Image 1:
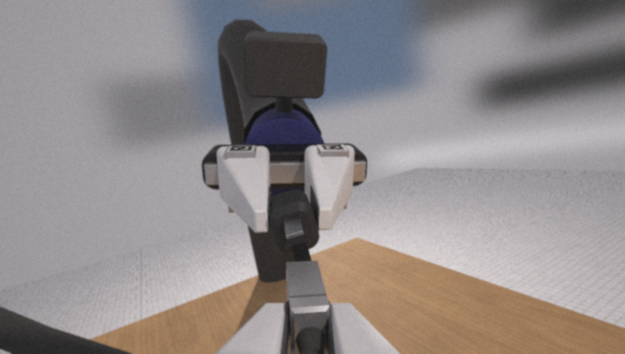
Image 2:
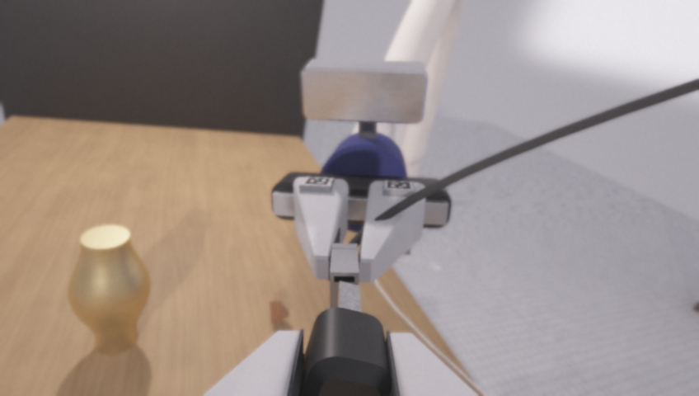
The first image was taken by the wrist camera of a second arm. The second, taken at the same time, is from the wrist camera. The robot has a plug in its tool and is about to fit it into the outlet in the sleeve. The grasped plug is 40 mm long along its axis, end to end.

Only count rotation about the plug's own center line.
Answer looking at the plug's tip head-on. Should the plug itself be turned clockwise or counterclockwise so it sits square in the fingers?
clockwise
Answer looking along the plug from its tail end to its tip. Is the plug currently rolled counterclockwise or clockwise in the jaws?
clockwise
